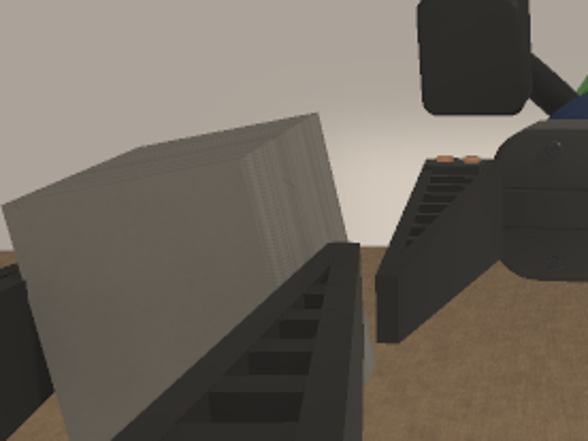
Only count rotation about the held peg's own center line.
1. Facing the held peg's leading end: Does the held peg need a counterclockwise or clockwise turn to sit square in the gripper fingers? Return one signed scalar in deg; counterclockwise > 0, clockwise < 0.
10
